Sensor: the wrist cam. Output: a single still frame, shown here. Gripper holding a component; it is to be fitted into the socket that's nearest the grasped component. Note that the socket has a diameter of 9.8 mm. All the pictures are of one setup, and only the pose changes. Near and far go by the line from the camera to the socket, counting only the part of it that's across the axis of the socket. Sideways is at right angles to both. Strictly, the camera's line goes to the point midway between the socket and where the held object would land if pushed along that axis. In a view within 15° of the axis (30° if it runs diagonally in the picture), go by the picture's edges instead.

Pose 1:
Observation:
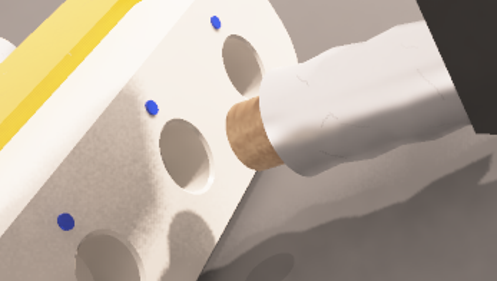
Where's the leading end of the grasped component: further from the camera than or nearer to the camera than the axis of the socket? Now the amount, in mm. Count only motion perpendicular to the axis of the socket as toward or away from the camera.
0 mm
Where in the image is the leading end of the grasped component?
[248, 137]
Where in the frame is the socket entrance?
[188, 156]
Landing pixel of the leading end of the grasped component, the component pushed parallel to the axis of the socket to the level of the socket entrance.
[187, 156]

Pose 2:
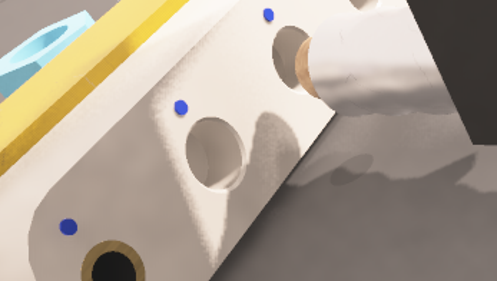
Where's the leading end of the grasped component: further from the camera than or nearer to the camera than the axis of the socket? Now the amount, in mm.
4 mm nearer
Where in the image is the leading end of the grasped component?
[321, 67]
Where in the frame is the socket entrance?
[297, 60]
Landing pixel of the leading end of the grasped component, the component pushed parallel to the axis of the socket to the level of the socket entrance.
[282, 76]

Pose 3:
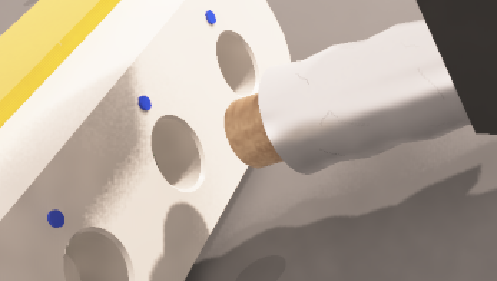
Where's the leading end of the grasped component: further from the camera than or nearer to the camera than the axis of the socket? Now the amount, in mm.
1 mm further
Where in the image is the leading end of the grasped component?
[246, 134]
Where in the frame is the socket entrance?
[179, 153]
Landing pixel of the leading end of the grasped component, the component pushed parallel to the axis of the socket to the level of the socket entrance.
[185, 150]

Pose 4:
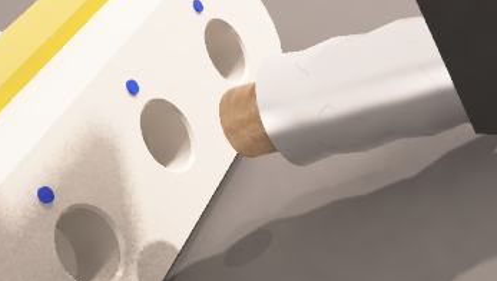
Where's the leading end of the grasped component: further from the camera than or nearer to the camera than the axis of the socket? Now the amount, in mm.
3 mm nearer
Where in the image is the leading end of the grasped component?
[240, 123]
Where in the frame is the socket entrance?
[169, 135]
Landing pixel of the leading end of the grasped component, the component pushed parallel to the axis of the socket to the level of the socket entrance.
[158, 149]

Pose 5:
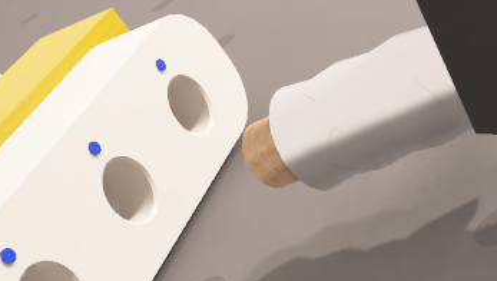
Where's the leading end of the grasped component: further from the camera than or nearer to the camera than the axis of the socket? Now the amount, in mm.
4 mm nearer
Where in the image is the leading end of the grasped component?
[266, 156]
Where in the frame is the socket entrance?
[131, 190]
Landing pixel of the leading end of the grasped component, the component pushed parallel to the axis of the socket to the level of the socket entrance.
[116, 207]

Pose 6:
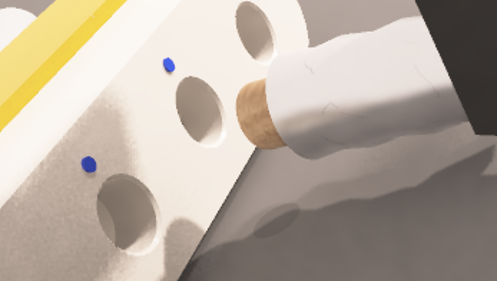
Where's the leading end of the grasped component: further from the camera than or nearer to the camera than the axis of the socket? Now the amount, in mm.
6 mm nearer
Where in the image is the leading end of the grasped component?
[259, 116]
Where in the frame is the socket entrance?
[202, 112]
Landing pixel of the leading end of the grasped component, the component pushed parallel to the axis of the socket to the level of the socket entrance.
[185, 139]

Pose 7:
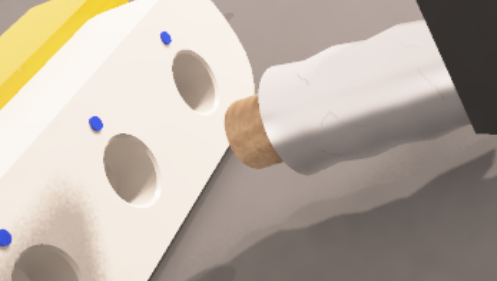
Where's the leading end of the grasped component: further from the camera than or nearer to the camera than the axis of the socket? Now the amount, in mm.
0 mm
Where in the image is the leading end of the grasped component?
[246, 135]
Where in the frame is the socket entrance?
[133, 170]
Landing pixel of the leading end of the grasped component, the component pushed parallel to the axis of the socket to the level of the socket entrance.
[133, 170]

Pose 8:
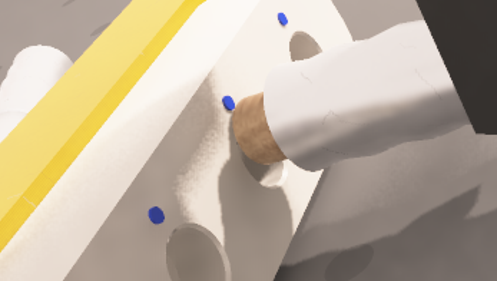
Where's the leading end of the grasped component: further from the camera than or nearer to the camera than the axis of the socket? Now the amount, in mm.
1 mm nearer
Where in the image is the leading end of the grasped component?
[255, 131]
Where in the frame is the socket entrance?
[263, 151]
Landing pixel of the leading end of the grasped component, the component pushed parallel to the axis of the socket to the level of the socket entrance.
[251, 133]
